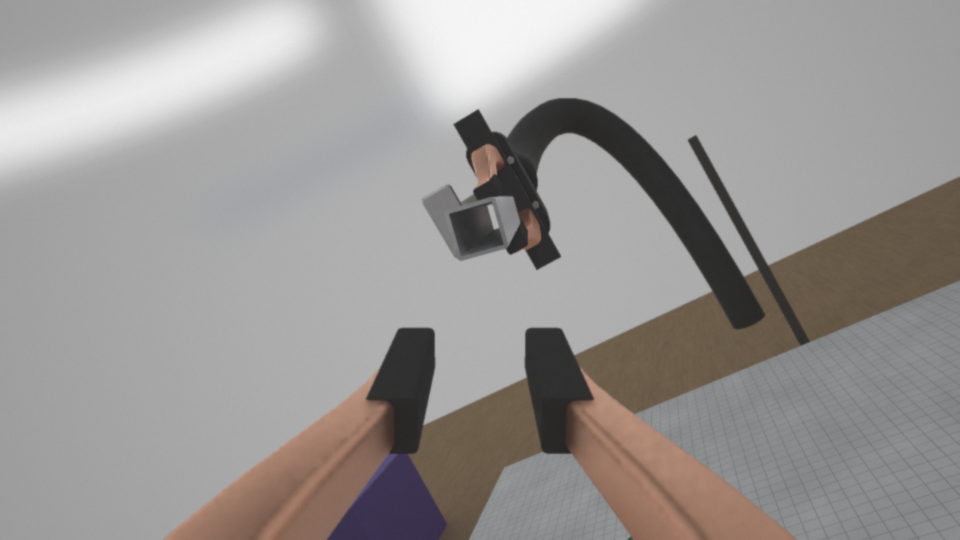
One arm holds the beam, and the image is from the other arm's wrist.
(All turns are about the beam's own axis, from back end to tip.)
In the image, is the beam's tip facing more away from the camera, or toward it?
toward

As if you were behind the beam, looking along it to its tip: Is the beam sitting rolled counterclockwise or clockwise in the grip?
counterclockwise

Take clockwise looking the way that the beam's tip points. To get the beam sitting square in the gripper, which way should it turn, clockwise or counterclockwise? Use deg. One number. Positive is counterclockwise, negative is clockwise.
-13.7

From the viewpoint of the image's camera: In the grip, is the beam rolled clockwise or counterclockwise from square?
clockwise
